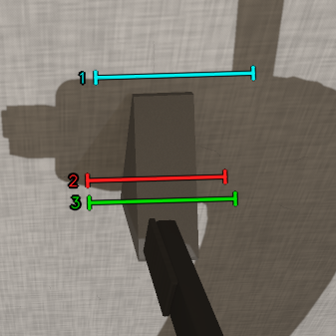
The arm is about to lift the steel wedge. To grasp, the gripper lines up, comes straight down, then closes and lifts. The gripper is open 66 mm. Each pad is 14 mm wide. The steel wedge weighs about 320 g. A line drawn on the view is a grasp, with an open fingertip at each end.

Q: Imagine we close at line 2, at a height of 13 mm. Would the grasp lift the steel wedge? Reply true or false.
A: true
